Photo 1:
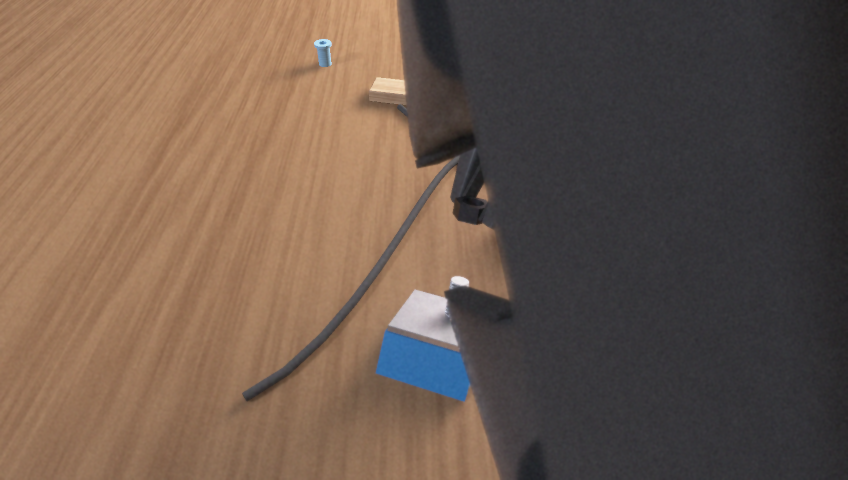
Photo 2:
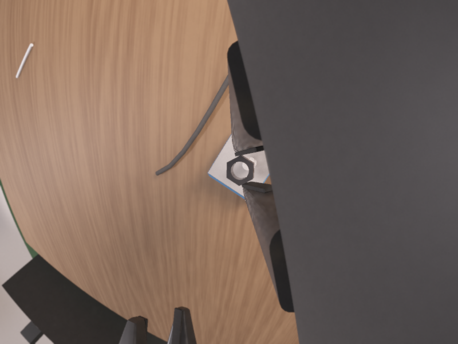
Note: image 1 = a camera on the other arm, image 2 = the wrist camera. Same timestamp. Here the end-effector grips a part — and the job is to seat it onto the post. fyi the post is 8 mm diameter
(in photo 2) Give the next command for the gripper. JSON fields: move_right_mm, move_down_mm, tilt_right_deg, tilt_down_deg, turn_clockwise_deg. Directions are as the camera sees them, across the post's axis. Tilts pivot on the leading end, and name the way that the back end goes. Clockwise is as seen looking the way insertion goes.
{"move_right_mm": 0.8, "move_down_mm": -0.6, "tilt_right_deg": 0, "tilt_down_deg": 0, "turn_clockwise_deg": 0}
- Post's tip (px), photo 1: (460, 280)
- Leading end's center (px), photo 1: (470, 218)
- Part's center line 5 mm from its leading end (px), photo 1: (472, 206)
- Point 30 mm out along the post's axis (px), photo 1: (472, 213)
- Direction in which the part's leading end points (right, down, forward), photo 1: [-0.14, 0.91, 0.39]
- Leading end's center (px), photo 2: (241, 169)
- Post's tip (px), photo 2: (248, 164)
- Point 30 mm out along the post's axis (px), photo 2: (242, 168)
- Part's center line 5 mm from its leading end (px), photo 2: (240, 170)
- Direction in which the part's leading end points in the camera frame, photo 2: [0.15, -0.11, 0.98]
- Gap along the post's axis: 28.1 mm
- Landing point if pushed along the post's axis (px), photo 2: (247, 165)
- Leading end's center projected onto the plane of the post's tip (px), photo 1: (458, 281)
